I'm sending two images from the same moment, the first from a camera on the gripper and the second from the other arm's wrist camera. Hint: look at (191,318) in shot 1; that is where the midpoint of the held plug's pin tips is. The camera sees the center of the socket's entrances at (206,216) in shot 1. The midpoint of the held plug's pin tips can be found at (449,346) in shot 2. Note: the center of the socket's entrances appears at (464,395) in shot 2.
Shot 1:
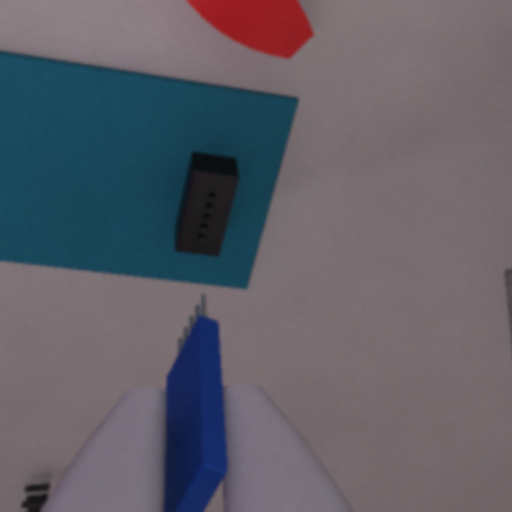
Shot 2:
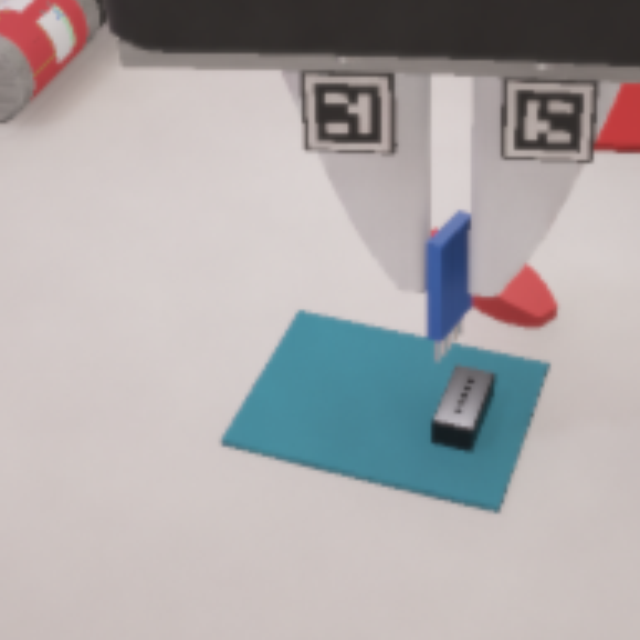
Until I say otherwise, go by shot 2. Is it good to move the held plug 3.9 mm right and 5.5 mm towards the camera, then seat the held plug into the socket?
Not yet. That move goes the wrong way. Tilt the held plug's tail end 2.1 degrees towards the camera, pivoting on its tip. Twist it 12.5 degrees counterclockwise, as seen from its tail end. Move the held plug 3.9 mm right and 5.5 mm away from the camera. Then slide it straight in.
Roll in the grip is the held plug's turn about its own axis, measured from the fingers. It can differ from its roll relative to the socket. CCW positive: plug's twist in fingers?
-24.2°
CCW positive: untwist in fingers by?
+24.2°
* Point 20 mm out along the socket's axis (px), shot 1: (212,294)
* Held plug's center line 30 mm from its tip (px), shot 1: (193,505)
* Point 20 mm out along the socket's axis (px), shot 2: (468,327)
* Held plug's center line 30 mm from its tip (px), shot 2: (450,228)
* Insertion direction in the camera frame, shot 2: [0.02, 0.80, 0.61]
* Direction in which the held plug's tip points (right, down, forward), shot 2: [0.03, 0.82, 0.57]
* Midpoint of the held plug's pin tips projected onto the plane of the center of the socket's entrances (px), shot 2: (446,411)
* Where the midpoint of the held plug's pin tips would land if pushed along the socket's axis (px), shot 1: (188,240)
